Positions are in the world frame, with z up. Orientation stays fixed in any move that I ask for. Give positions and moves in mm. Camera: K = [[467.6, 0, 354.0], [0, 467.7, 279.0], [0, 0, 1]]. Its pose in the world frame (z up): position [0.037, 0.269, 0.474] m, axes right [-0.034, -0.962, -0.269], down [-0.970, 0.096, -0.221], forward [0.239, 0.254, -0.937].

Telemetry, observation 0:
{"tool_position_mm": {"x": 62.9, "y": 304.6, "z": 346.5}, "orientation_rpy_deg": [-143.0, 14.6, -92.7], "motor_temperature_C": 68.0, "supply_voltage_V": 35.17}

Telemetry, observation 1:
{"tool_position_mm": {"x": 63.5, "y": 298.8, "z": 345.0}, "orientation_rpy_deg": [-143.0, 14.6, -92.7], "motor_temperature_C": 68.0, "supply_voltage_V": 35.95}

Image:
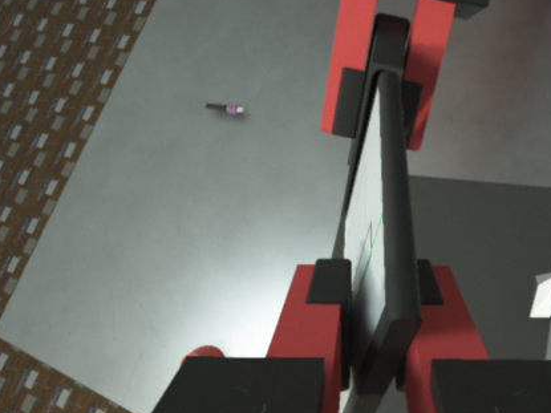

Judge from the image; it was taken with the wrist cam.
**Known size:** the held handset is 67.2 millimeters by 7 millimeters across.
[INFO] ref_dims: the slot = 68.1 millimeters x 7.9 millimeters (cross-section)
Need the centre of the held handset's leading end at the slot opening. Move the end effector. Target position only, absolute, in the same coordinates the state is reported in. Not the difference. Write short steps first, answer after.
Now at {"x": 63.5, "y": 298.8, "z": 345.0}
Move by {"x": 7.0, "y": 2.8, "z": -9.9}
x: 63.5 + 7.0 = 70.5
y: 298.8 + 2.8 = 301.6
z: 345.0 - 9.9 = 335.1
Answer: {"x": 70.5, "y": 301.6, "z": 335.1}
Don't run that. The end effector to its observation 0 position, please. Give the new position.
{"x": 62.9, "y": 304.6, "z": 346.5}
